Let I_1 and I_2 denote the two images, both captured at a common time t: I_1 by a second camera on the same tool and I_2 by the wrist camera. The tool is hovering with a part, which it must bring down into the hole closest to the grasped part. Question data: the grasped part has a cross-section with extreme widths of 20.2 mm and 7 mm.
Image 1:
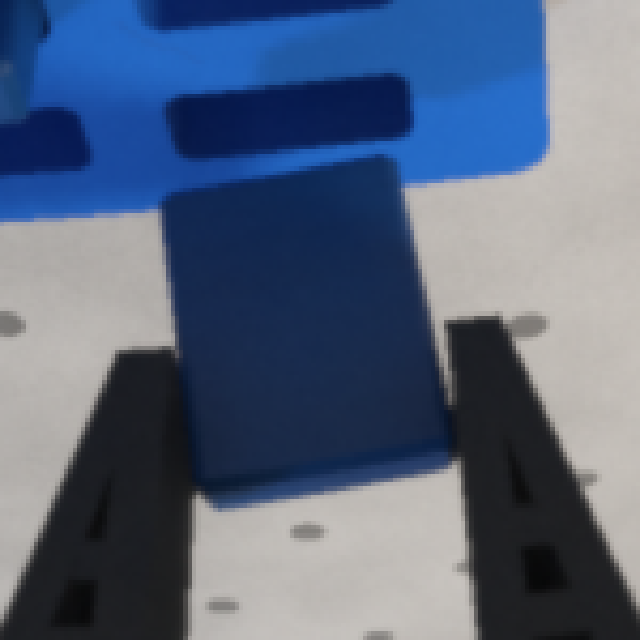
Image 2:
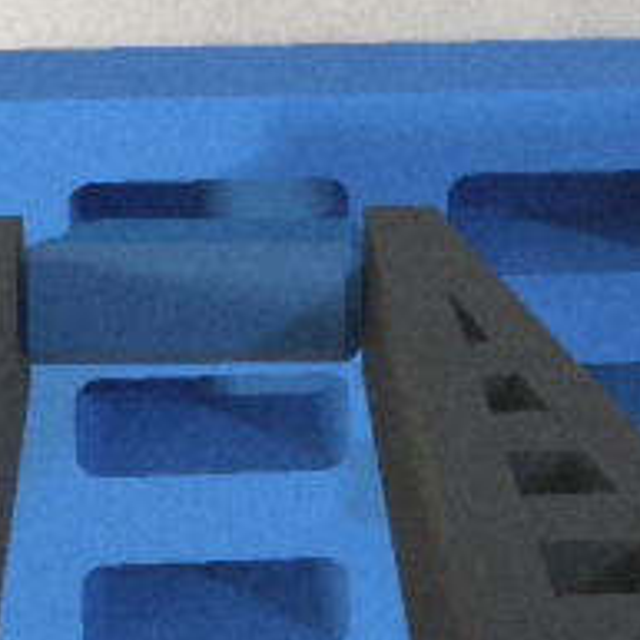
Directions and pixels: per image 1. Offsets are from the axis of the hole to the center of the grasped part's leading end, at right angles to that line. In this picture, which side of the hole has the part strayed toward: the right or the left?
It has strayed toward the left.

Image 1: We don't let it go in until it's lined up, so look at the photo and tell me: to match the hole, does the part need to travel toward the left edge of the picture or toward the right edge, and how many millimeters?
Toward the right edge, 1.0 mm

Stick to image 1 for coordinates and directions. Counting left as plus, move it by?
-1.0 mm

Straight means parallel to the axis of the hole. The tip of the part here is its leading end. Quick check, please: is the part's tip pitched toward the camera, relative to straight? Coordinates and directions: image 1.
Yes

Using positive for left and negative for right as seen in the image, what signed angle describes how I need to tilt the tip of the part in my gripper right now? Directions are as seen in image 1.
-8°

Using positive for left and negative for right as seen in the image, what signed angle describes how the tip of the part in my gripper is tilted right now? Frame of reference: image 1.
8°
